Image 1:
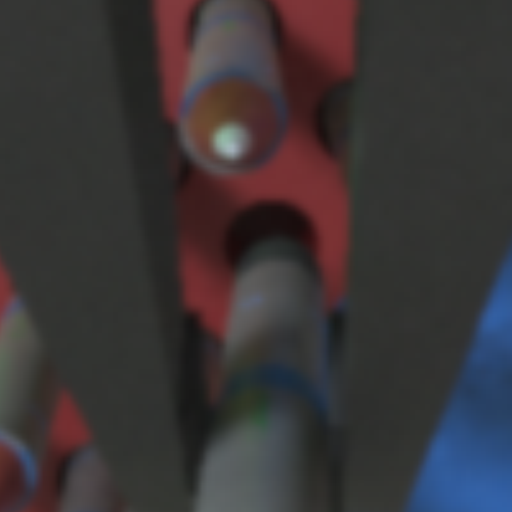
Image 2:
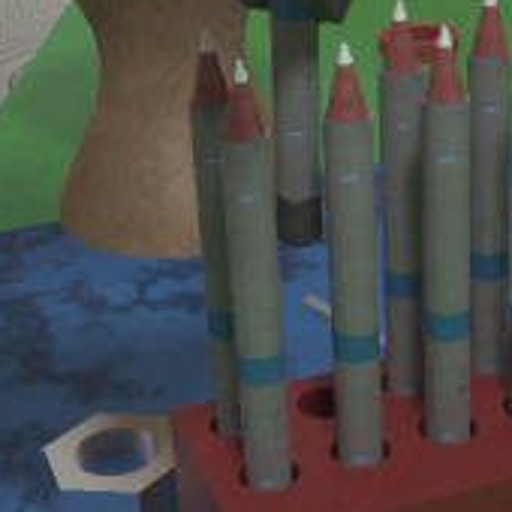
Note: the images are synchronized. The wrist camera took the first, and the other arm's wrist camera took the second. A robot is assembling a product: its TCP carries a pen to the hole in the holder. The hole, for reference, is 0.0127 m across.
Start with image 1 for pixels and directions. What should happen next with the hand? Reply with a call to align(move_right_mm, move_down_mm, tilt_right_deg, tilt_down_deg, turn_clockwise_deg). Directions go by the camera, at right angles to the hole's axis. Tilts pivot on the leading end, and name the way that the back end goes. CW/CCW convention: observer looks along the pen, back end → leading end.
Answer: align(-0.3, 6.0, 2, 0, 0)
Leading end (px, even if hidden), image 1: [280, 279]
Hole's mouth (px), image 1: [271, 245]
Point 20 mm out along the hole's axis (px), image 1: [274, 282]
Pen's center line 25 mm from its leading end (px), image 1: [275, 341]
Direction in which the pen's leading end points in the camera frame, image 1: [-0.02, -0.37, 0.93]
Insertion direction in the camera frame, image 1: [-0.07, -0.37, 0.93]
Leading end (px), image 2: [298, 239]
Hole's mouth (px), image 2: [324, 402]
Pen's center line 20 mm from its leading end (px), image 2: [297, 150]
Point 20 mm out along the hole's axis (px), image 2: [320, 324]
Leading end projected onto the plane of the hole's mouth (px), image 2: [308, 415]
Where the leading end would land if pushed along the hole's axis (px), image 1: [273, 200]
